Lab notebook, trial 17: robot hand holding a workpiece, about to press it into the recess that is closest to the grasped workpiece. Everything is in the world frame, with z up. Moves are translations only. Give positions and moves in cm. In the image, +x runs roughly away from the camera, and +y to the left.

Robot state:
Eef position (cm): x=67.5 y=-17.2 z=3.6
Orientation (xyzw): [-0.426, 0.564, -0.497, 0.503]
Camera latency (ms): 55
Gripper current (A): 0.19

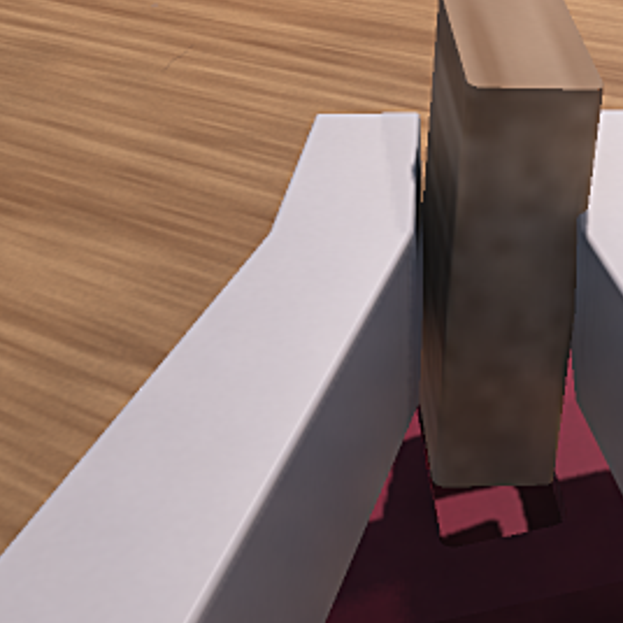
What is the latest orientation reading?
[-0.426, 0.564, -0.497, 0.503]
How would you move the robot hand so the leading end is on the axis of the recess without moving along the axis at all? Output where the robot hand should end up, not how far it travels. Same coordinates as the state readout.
x=67.5 y=-17.2 z=3.6
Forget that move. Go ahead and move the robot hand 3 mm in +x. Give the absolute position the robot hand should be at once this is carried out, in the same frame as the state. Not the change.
x=67.8 y=-17.2 z=3.6
